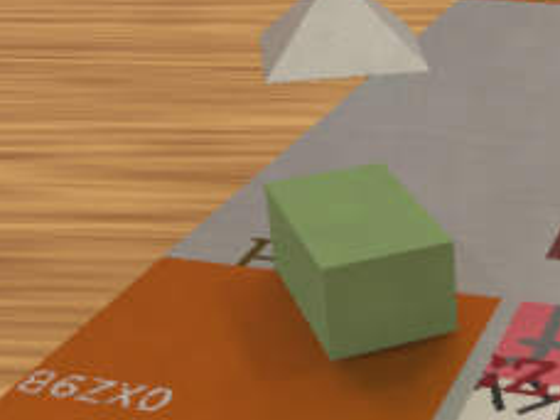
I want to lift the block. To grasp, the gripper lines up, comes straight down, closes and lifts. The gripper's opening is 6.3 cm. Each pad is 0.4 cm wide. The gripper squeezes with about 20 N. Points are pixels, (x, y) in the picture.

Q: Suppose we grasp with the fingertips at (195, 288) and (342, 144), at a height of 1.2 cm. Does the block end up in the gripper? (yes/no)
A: no
